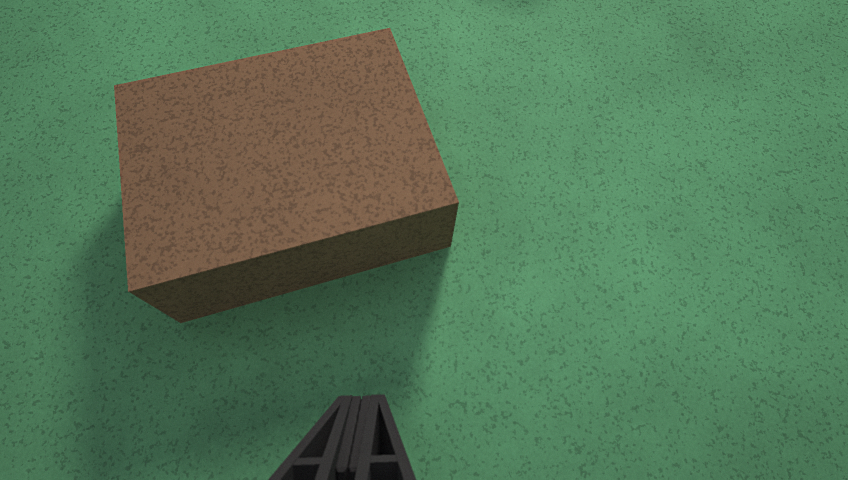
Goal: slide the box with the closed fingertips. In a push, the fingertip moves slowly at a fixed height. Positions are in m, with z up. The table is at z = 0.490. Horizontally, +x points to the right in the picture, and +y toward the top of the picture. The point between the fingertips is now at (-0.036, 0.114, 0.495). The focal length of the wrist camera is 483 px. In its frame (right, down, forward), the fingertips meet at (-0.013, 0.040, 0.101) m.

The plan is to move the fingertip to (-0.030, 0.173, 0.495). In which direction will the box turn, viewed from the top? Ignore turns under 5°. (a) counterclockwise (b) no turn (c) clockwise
a

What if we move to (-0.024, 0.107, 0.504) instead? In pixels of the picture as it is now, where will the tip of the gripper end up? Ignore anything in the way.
(422, 469)
